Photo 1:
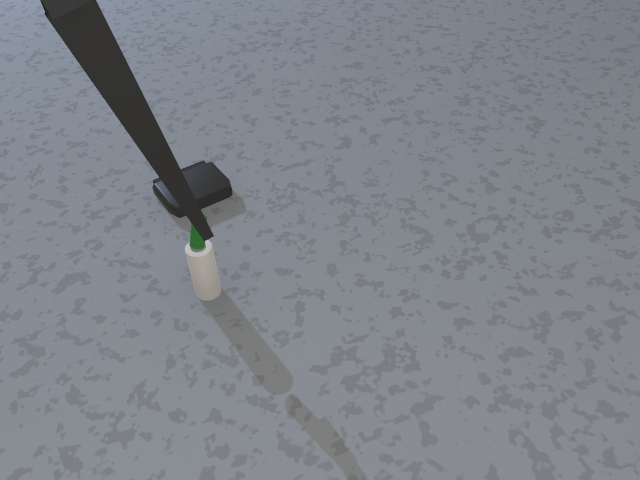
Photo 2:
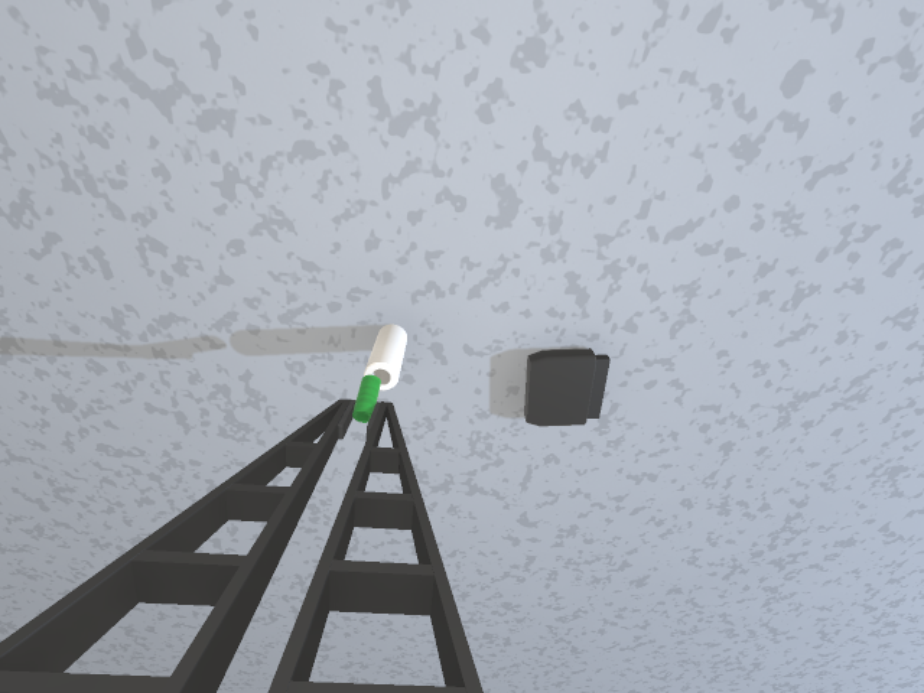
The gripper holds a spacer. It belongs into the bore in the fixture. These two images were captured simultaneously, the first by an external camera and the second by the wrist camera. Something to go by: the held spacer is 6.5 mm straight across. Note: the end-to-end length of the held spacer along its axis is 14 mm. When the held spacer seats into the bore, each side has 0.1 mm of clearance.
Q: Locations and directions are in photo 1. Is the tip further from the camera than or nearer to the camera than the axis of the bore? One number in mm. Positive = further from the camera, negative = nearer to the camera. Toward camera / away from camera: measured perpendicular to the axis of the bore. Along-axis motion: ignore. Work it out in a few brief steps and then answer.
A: Photo 1: tip at [197, 244], bore at [198, 246]
Photo 2: tip at [371, 381], bore at [381, 377]
Let g be the gap along the axis, d the offset away from photo 1's camera, and s the offset to the right in photo 1
s ≈ -0.3 mm
In photo 1 it looks 0.9 mm out along the axis: 0.75 g + 0.66 d = 0.9
In photo 2 it looks -2.7 mm across the axis (right is positive): 1.0 d + 0.06 s = -2.7
Solving: g = 3.6 mm, d = -2.7 mm
Final answer: -2.7
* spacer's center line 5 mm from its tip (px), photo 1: [197, 235]
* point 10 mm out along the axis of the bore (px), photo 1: [194, 229]
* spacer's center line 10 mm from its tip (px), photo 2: [365, 405]
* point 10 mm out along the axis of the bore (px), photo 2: [375, 395]
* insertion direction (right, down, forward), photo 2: [0.00, -0.48, 0.88]
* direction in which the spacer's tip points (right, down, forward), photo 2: [0.03, -0.67, 0.74]
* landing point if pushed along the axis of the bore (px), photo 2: [373, 374]
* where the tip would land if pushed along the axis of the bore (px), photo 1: [198, 251]

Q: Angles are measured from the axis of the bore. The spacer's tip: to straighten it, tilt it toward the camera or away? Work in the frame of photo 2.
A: Away, by 13°.

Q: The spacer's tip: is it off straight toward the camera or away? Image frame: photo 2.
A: Toward, by 13°.
